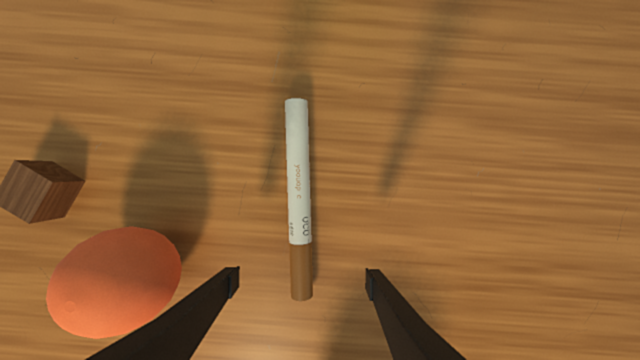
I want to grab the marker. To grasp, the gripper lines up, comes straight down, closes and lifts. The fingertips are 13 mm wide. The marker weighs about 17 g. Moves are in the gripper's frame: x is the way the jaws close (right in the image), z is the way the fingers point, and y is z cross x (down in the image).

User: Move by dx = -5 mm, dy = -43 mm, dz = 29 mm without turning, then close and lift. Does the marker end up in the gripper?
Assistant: Yes.
